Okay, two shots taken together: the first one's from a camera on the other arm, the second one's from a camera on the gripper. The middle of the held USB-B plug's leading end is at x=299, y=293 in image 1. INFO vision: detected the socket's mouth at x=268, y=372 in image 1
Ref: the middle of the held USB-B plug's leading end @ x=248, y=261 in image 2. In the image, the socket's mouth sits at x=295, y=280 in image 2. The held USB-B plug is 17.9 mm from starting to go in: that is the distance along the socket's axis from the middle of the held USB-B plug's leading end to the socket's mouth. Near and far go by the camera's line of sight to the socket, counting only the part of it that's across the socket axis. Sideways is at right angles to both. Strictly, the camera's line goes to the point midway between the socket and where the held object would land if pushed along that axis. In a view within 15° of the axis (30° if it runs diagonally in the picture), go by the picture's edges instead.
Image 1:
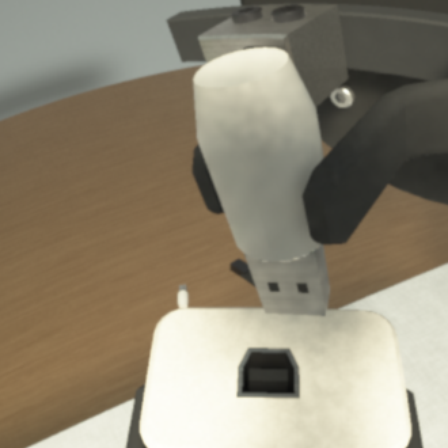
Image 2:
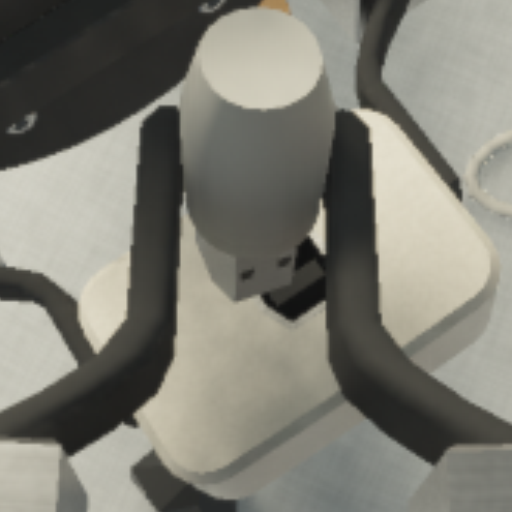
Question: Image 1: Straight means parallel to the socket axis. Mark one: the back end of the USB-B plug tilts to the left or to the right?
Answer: left
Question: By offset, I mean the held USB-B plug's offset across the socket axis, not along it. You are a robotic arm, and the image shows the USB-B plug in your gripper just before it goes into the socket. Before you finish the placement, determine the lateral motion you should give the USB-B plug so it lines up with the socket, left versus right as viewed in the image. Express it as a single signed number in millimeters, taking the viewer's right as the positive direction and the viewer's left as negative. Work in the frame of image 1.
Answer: -4 mm
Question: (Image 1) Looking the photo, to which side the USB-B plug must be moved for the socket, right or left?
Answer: Left
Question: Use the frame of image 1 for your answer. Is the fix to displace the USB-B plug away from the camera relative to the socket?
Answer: No
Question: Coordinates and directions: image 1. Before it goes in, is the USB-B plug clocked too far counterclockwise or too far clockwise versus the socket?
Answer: clockwise
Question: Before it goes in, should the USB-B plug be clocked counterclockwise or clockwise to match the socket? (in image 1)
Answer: counterclockwise
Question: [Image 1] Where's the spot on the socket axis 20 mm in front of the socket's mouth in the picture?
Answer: x=270, y=293
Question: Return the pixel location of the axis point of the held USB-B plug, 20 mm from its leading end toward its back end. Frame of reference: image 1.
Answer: x=269, y=171
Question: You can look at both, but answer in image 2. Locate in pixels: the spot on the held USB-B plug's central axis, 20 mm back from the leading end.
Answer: x=255, y=149
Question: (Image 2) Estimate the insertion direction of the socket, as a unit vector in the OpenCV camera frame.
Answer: [0.14, 0.46, 0.88]
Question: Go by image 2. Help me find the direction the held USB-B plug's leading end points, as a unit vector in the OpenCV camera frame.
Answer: [-0.04, 0.57, 0.82]
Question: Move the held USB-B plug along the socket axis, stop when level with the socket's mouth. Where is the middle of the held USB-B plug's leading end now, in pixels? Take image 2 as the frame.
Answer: x=273, y=312
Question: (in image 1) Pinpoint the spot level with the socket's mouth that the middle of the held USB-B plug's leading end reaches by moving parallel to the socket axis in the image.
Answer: x=292, y=363
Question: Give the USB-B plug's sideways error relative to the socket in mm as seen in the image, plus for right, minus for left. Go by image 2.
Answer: -4 mm
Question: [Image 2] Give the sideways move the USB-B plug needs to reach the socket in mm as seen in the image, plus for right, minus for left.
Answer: +4 mm
